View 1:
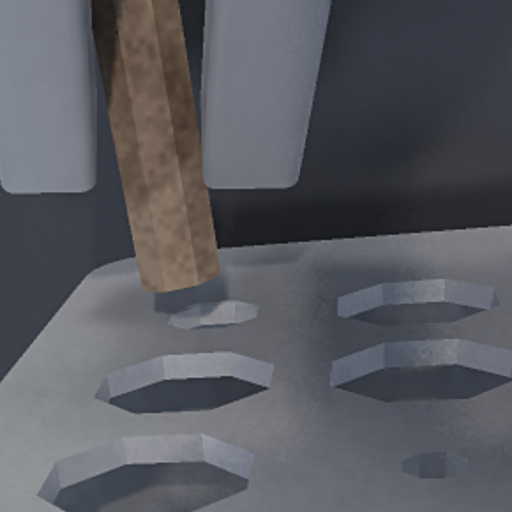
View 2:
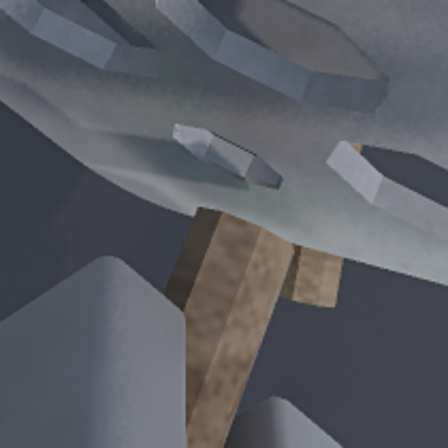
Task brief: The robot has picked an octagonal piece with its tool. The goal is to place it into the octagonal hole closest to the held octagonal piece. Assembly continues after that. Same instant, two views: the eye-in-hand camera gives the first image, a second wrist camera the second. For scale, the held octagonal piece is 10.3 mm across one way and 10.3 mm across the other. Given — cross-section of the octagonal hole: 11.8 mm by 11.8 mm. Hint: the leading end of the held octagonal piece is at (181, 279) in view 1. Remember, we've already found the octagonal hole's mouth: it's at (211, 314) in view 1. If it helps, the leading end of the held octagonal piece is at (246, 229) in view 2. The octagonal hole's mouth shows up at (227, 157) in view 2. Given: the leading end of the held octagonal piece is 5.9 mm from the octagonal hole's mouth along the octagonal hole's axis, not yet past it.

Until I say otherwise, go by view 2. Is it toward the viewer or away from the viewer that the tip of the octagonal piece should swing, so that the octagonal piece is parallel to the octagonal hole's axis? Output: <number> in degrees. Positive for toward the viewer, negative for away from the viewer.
-4

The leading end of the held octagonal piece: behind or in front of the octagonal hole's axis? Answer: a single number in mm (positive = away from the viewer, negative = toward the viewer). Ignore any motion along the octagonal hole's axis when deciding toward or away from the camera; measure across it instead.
-0.5

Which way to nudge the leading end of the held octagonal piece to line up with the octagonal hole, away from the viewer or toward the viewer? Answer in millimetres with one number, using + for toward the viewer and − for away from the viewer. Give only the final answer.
-0.5

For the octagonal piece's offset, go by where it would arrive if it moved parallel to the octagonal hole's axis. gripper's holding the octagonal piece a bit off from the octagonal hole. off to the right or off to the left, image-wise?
to the right

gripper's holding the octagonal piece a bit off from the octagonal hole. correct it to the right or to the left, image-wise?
to the left

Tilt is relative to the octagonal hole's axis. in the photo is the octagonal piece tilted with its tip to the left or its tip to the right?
left

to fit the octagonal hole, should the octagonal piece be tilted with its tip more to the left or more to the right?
right
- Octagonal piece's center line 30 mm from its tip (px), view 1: (135, 17)
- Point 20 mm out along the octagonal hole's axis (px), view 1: (201, 154)
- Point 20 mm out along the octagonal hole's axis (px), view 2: (140, 337)
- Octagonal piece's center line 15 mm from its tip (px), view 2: (190, 374)
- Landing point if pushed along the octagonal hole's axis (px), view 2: (270, 177)
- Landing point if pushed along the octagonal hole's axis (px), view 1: (185, 324)

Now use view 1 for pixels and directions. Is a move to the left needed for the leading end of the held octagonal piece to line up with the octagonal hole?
No

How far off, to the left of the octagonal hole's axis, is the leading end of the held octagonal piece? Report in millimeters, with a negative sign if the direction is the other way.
3.7
